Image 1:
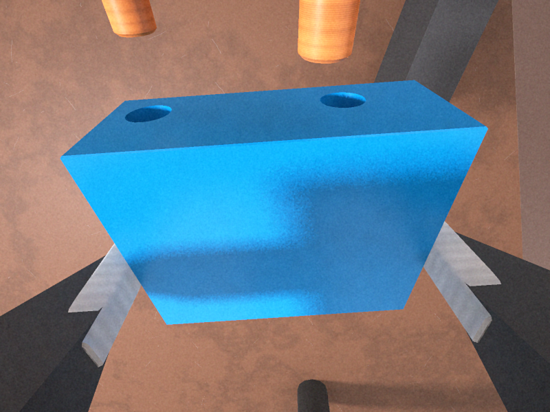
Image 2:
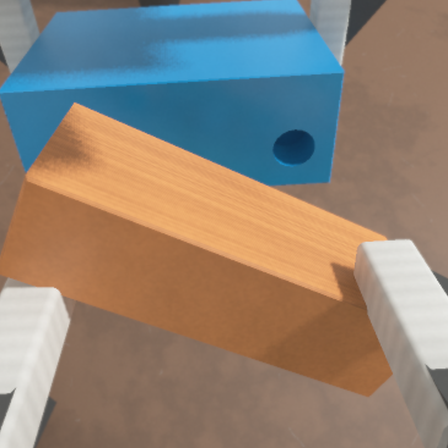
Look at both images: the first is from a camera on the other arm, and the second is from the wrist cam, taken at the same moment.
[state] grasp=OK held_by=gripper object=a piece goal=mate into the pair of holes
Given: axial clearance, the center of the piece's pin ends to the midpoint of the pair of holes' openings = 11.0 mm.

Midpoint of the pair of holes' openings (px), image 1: (245, 106)
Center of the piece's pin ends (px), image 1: (218, 42)
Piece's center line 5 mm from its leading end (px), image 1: (212, 7)
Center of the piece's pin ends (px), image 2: (221, 185)
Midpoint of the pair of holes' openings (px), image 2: (201, 153)
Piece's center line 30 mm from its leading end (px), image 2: (225, 291)
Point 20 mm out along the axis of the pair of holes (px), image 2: (204, 212)
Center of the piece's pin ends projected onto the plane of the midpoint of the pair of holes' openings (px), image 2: (218, 155)
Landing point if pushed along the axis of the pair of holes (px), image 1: (228, 106)
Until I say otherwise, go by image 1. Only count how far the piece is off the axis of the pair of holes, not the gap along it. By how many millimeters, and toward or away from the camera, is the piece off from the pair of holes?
1.0 mm away from the camera.
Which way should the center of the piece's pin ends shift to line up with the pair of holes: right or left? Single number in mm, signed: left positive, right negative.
-3.3
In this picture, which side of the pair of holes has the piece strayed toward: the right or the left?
It has strayed toward the left.
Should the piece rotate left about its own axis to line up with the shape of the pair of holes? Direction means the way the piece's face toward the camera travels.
No
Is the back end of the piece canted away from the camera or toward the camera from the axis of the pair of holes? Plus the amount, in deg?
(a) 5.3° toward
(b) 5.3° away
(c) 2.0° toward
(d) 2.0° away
a
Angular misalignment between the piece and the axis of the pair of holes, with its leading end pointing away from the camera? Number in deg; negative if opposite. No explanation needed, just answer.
+5.3
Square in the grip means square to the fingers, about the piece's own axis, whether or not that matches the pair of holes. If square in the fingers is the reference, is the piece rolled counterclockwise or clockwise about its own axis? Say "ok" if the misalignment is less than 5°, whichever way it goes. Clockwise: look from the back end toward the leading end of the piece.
Clockwise
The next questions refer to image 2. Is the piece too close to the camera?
No.
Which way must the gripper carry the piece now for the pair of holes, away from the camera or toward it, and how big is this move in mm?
Toward the camera, 0.6 mm.
